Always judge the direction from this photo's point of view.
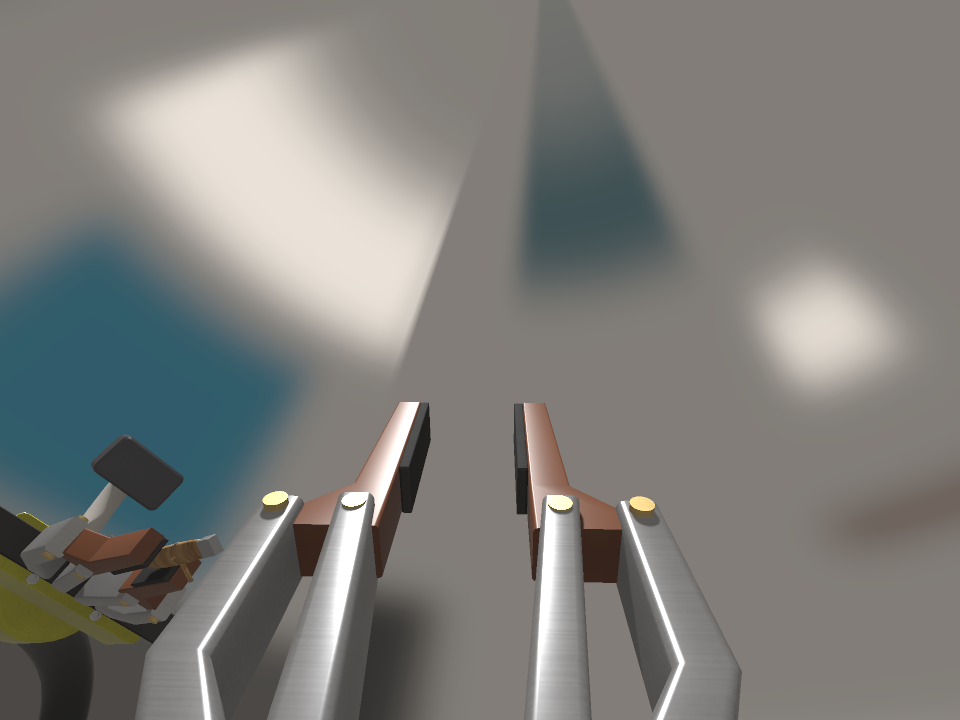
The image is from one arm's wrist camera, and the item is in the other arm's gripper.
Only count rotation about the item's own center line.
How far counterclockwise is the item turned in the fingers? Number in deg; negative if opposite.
-25

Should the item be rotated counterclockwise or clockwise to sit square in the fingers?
Counterclockwise
